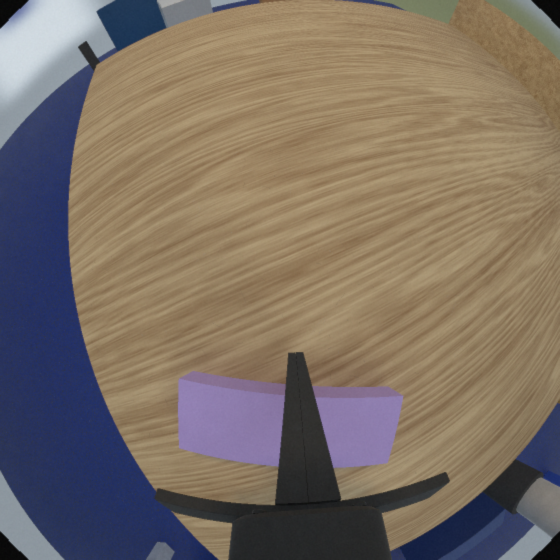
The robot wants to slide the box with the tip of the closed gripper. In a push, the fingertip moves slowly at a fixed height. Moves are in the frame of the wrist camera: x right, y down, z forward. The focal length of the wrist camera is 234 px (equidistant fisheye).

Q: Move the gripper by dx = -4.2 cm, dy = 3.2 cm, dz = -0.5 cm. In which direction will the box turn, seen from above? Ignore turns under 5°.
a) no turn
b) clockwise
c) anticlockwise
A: c
